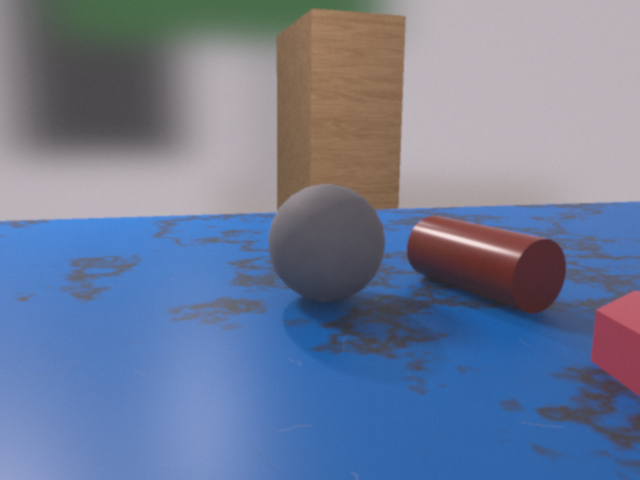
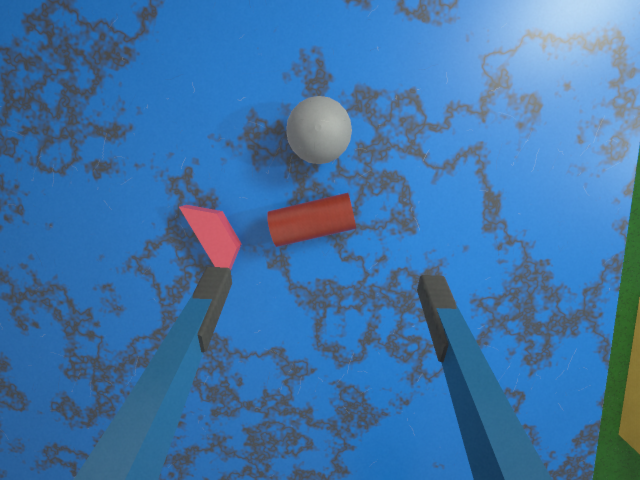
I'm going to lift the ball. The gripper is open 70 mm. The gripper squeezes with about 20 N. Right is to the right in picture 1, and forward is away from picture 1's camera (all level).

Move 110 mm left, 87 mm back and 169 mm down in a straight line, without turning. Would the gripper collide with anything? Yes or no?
No
